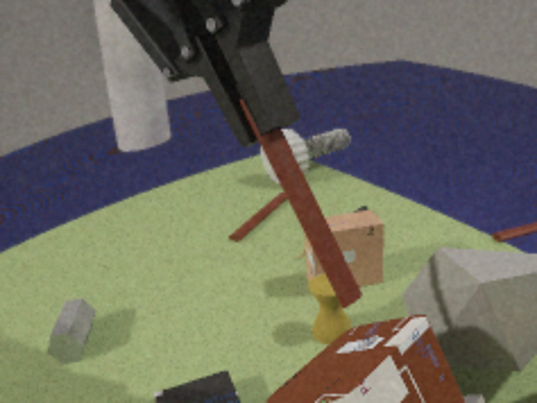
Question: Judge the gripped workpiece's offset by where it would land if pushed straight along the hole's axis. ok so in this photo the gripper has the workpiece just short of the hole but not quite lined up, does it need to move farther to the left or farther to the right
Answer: farther to the left
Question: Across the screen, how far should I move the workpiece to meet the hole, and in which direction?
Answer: 2 mm to the left
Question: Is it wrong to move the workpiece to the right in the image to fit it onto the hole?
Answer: Yes
